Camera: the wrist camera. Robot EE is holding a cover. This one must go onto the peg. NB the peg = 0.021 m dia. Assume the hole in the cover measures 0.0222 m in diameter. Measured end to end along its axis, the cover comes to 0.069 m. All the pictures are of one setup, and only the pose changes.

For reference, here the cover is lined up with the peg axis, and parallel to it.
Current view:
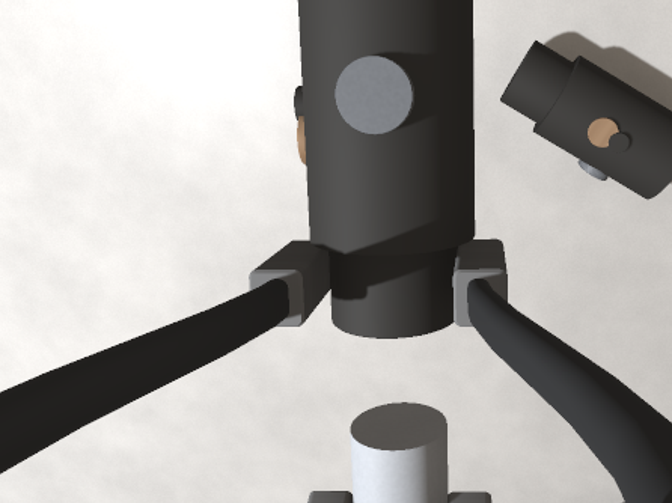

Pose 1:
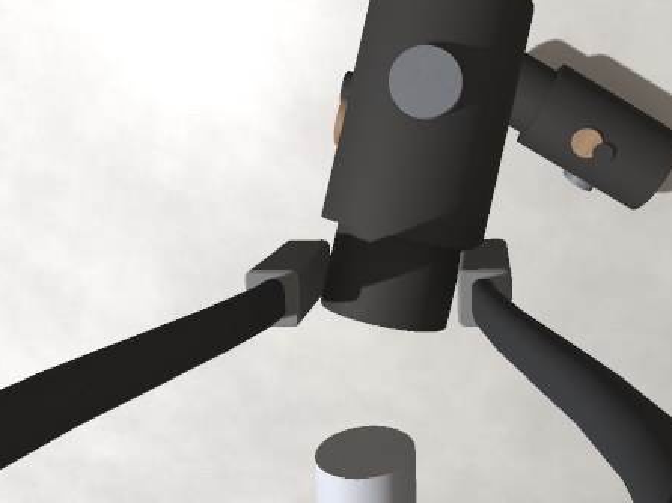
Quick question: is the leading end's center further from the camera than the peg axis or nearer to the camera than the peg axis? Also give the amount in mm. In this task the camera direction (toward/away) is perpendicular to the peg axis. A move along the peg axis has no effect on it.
Further, 2.1 mm
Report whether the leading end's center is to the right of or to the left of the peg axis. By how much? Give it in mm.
Right, 4.8 mm
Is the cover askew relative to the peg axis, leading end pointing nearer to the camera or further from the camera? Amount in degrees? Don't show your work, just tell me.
Nearer, 8°
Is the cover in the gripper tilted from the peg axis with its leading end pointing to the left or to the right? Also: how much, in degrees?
Left, 14°

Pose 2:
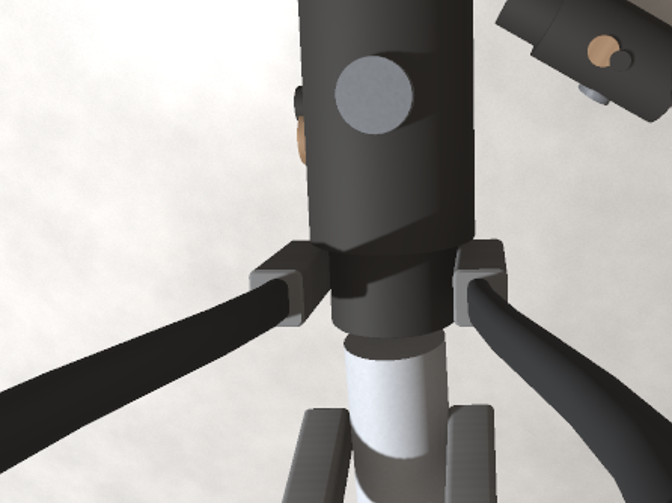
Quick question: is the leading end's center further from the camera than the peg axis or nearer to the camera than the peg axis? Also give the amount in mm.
Further, 3.3 mm
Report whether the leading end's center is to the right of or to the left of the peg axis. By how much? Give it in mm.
Right, 0.5 mm
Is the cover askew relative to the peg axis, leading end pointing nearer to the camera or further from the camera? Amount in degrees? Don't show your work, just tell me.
Nearer, 3°
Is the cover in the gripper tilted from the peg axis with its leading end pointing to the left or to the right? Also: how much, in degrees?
Left, 2°

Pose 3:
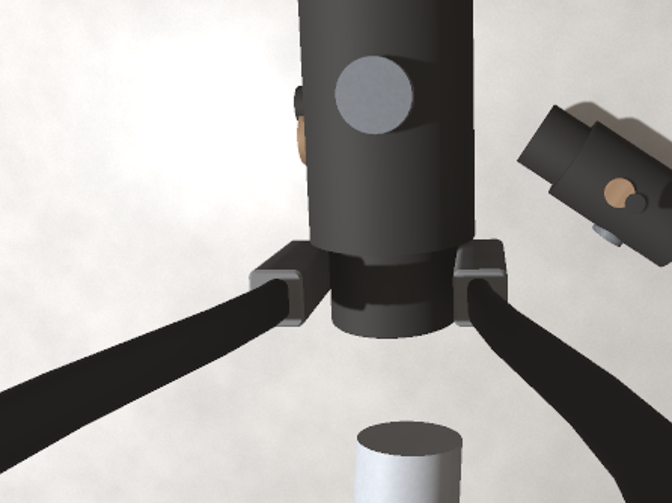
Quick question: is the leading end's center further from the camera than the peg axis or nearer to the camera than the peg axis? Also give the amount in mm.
Further, 7.3 mm
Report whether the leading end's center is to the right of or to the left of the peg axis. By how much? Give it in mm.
Left, 4.1 mm
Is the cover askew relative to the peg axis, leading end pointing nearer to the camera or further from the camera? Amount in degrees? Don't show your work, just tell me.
Further, 11°
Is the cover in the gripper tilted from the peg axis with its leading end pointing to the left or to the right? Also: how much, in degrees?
Right, 4°

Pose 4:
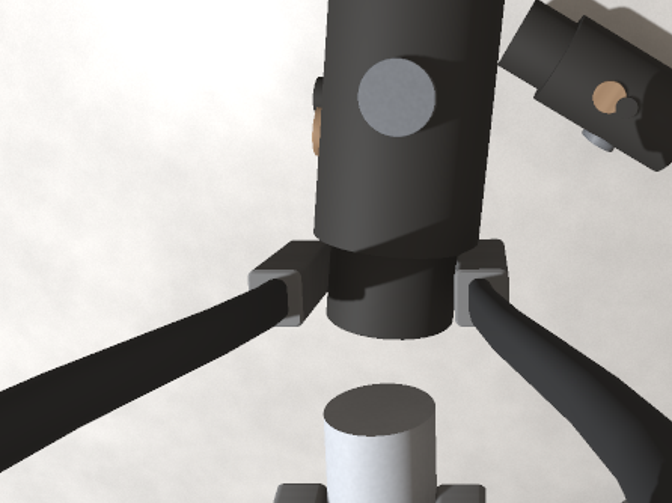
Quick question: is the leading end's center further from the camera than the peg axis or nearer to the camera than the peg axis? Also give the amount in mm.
Further, 16.6 mm
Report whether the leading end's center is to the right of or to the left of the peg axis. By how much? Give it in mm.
Right, 2.6 mm
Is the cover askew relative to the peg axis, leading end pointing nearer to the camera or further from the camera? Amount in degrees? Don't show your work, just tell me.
Further, 1°
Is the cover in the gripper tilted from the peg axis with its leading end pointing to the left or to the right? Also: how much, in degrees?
Left, 6°

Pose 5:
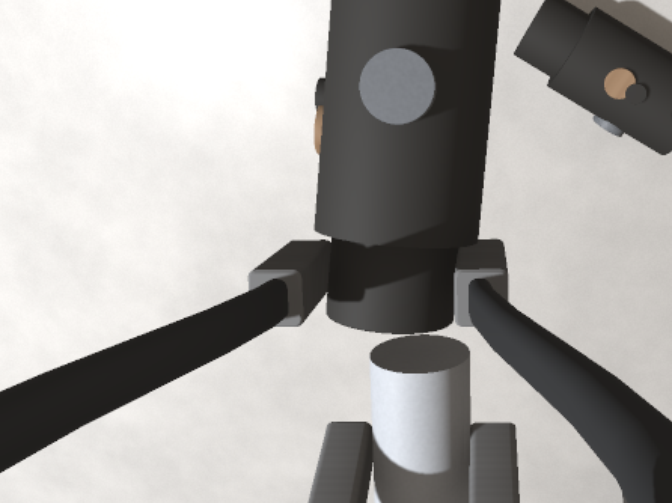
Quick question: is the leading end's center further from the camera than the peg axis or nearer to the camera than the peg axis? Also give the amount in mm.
Further, 1.9 mm
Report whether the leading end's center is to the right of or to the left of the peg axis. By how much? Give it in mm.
Left, 6.0 mm
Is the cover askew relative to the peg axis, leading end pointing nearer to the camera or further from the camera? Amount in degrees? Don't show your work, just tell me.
Nearer, 4°
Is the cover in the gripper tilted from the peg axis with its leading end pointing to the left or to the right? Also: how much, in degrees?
Left, 6°

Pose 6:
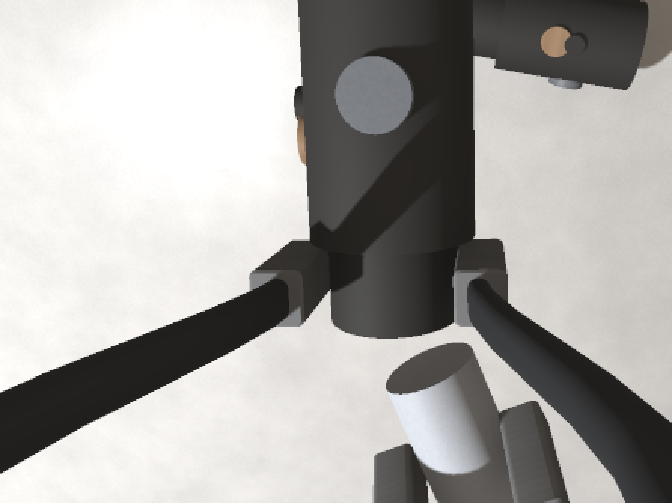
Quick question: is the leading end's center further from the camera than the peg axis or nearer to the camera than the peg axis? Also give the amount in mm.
Nearer, 5.3 mm
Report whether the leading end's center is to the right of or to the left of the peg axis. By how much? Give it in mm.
Left, 2.2 mm
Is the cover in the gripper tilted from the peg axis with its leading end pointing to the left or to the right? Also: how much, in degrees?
Left, 21°

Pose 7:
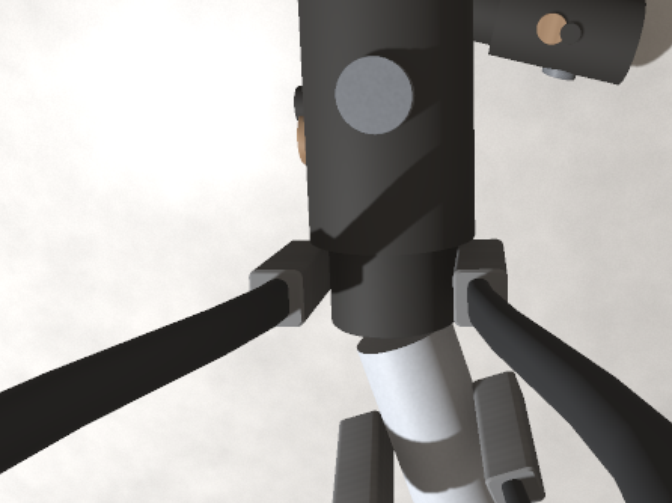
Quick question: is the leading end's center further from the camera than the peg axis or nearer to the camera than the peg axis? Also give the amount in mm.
Nearer, 1.7 mm
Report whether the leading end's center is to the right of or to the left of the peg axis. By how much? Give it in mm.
Left, 0.5 mm
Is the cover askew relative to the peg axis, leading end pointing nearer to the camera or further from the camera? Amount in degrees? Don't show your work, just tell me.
Further, 4°
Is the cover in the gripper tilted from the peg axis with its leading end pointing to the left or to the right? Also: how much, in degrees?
Left, 17°
